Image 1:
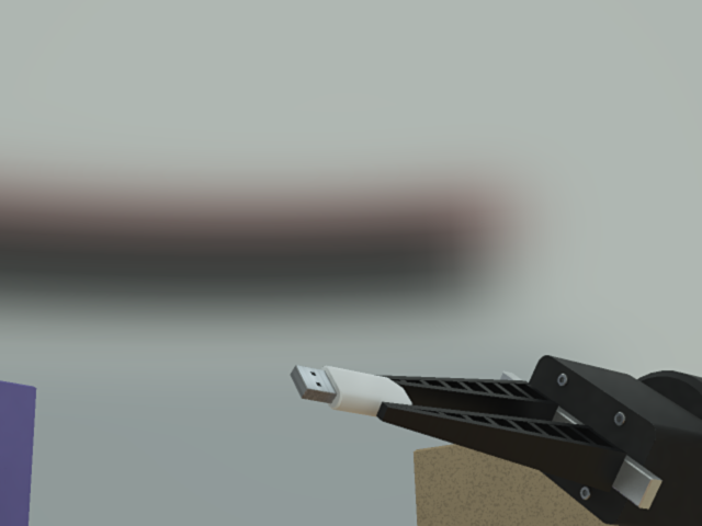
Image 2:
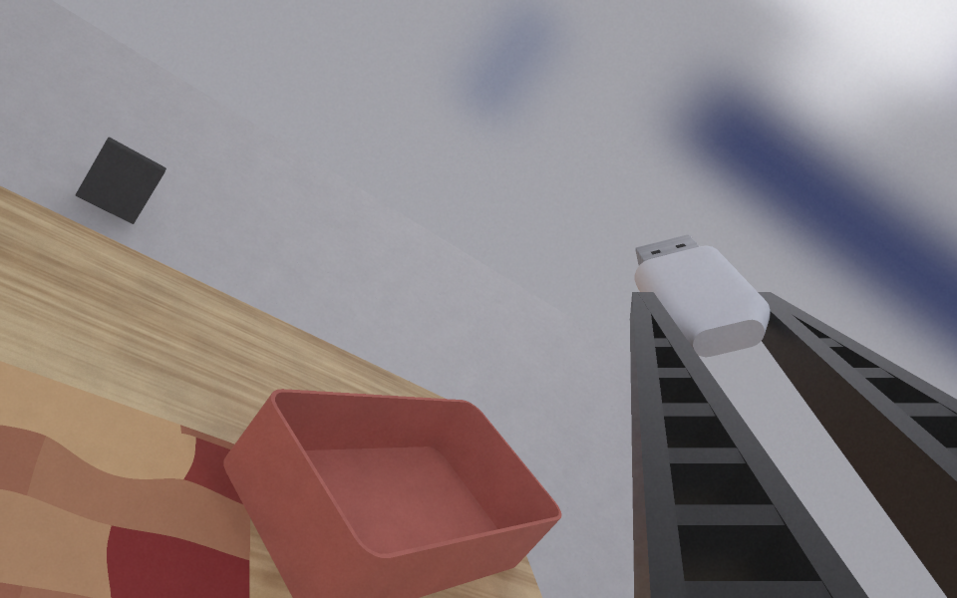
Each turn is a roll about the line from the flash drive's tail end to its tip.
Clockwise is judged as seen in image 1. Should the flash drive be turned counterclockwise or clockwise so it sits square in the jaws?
counterclockwise
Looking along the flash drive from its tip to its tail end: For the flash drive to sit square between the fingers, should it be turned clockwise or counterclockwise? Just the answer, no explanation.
counterclockwise
